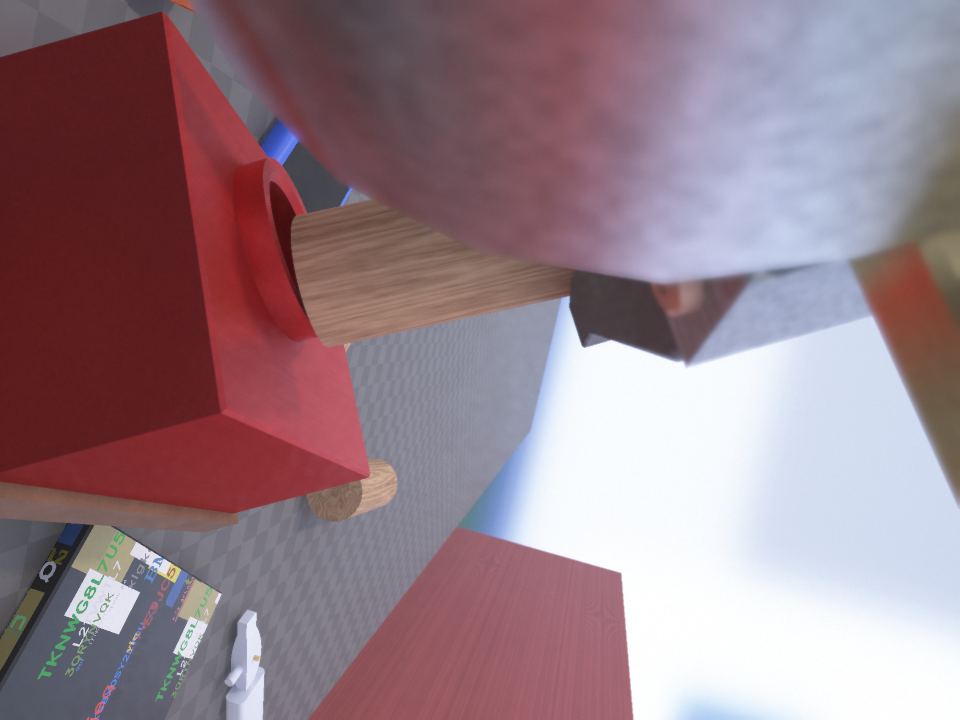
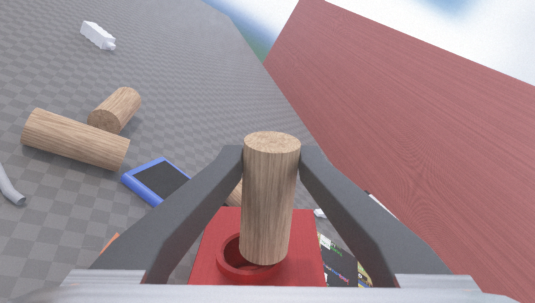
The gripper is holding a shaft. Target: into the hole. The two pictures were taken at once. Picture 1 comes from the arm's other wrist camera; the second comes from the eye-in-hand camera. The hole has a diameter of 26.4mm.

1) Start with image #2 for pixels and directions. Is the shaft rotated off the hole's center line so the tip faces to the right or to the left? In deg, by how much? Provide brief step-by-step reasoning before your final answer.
Tip at (263, 247)
50 mm back along its center line: (270, 160)
If it were straight, that would be at (265, 160)
The difference has a component of 5.9 px to the right
At about 2.22 px/mm, that's 5.9 / 2.22 = 2.7 mm
Its rear end leans asin(2.7 / 50) = 3° that way, so its tip points to the left
So: 3° left

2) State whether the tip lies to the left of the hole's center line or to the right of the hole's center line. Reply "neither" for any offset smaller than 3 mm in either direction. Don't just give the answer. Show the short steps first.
Tip at (263, 247), hole at (249, 249)
Gap along the axis ≈ 1.2 mm
Pushed straight in, it lands at (263, 249)
Its miss has a component of 14.4 px to the right
Scale that way ≈ 1.93 px/mm
Offset = 14.4 / 1.93 = 7.5 mm
So: Right

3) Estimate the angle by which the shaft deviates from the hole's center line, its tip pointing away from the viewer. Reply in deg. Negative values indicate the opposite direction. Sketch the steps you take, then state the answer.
If it were straight, the shaft would be seen about 48° from end-on
It's seen about 49° from end-on
Its rear end leans 49 - 48 = 1° away from the viewer, so its tip points toward the viewer
So: -1
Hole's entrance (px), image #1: (300, 247)
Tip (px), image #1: (314, 282)
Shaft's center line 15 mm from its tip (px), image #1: (392, 265)
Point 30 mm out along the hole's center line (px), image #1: (452, 206)
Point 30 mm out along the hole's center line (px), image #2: (248, 200)
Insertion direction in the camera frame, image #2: [-0.02, 0.91, 0.42]
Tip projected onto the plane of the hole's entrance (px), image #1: (308, 283)
